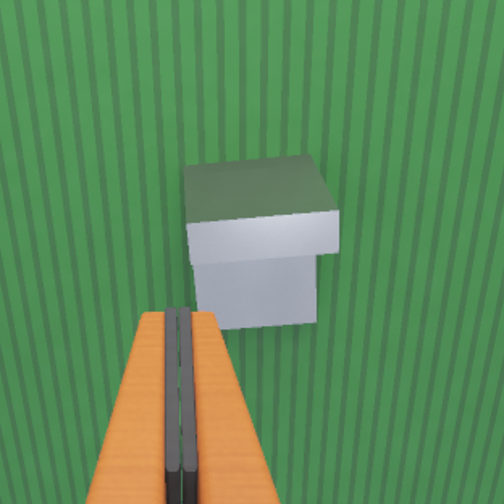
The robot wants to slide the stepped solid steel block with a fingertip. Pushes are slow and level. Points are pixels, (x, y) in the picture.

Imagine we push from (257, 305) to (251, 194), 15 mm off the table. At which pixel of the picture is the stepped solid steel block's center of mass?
(254, 231)

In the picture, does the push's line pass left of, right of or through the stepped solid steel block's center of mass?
Through it

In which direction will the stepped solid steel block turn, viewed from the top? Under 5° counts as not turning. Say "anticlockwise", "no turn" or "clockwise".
no turn
